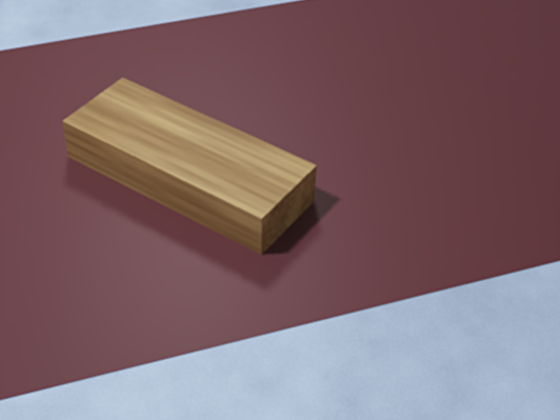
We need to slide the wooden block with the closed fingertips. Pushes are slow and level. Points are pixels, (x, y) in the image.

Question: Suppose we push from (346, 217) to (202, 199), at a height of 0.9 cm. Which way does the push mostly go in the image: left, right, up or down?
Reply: left

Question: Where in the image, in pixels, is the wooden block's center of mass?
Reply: (187, 160)

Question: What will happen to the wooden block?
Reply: It slides, and turns clockwise by about 15° (seen from above).
